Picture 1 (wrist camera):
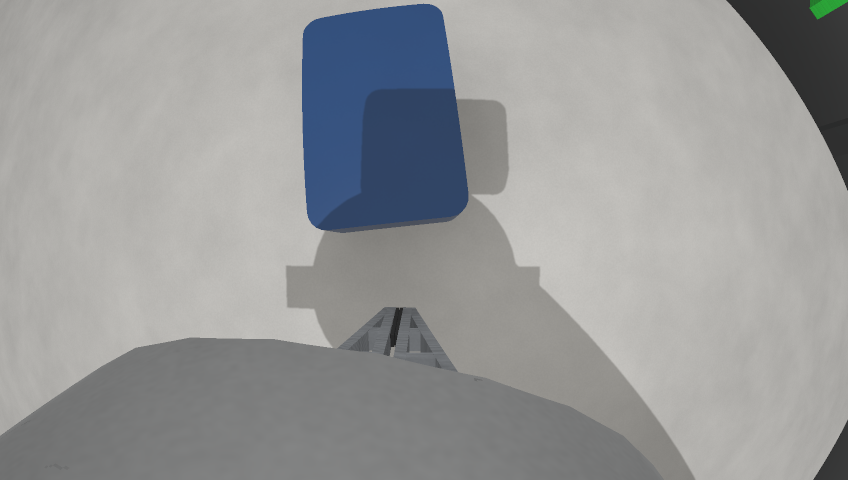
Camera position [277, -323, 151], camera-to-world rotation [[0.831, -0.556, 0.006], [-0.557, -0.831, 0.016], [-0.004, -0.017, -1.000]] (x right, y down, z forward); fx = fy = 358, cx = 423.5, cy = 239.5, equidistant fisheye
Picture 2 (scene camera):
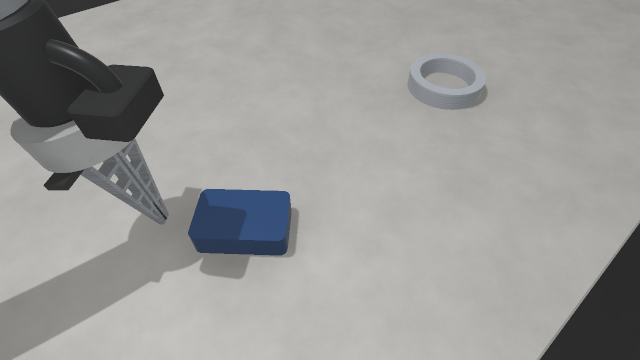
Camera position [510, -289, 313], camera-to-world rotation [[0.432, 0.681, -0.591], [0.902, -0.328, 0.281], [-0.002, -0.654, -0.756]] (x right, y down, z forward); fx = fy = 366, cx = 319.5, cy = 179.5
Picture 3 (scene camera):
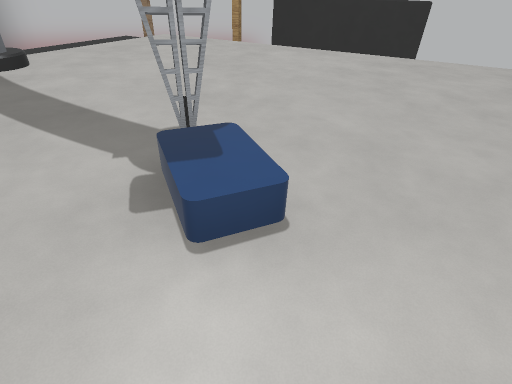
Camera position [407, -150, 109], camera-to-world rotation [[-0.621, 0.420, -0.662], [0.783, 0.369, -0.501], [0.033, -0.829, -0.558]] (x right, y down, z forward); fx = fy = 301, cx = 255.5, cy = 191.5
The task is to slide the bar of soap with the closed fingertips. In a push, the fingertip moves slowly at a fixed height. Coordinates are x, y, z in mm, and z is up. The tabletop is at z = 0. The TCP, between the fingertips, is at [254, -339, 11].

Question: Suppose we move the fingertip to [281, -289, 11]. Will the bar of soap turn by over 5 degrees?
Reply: No

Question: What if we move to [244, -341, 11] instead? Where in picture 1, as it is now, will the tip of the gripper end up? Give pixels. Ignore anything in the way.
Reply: [381, 330]

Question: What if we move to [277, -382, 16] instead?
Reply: [506, 369]

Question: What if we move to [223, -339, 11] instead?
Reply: [337, 352]

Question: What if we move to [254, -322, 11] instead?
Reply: [374, 275]

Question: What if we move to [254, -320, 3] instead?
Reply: [376, 271]
